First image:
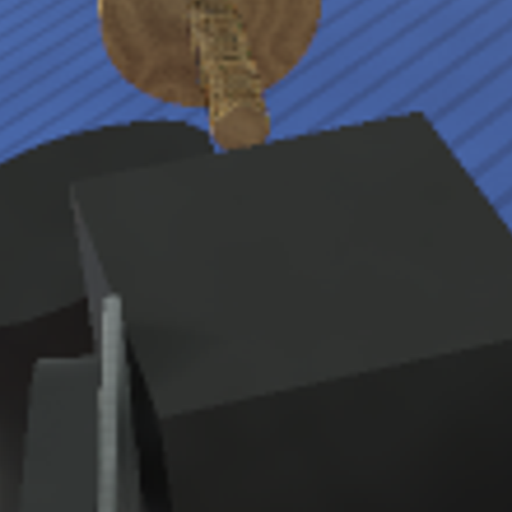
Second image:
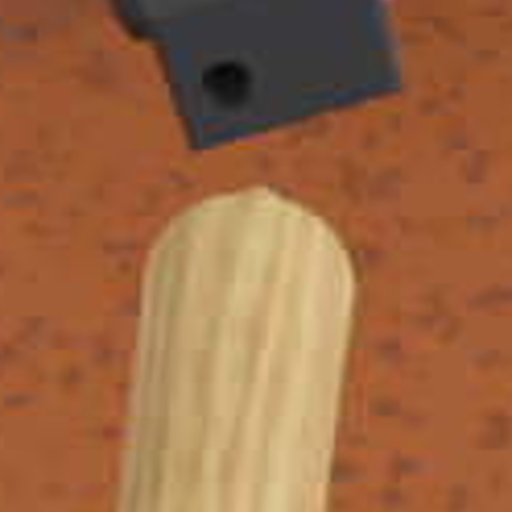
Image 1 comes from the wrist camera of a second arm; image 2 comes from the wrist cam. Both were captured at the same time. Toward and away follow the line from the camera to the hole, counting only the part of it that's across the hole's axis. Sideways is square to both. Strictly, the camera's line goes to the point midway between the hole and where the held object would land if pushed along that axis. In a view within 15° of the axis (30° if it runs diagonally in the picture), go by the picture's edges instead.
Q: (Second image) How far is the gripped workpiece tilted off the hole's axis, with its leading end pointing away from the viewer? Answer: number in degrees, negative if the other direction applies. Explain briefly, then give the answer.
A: Leading end at x=258, y=208
50 mm back along its center line: x=229, y=432
If it were straight, that would be at x=300, y=487
The difference has a component of 57.7 px toward the viewer
At about 7.44 px/mm, that's 57.7 / 7.44 = 7.8 mm
Its tail end leans asin(7.8 / 50) = 9° that way, so its leading end points away from the viewer
Final answer: 9
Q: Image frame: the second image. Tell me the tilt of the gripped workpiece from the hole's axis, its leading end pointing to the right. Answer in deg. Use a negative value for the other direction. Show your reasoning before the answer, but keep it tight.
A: Leading end at x=258, y=208
50 mm back along its center line: x=229, y=432
If it were straight, that would be at x=300, y=487
The difference has a component of 61.8 px to the left
At about 9.97 px/mm, that's 61.8 / 9.97 = 6.2 mm
Its tail end leans asin(6.2 / 50) = 7° that way, so its leading end points to the right
Final answer: 7
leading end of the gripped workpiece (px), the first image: x=241, y=130
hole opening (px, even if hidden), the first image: x=340, y=264
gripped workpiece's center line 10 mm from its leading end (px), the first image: x=226, y=71
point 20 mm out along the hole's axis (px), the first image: x=280, y=161
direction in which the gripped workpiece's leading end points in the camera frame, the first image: [0.15, 0.61, -0.78]
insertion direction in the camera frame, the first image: [0.24, 0.45, -0.86]
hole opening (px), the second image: x=227, y=86
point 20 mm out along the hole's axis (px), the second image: x=238, y=169
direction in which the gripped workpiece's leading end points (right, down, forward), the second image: [0.14, -0.56, 0.82]
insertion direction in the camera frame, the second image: [-0.01, -0.67, 0.74]
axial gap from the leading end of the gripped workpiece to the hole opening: 28.6 mm
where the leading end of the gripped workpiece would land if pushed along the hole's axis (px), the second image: x=240, y=85
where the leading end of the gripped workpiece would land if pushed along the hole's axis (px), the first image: x=322, y=272
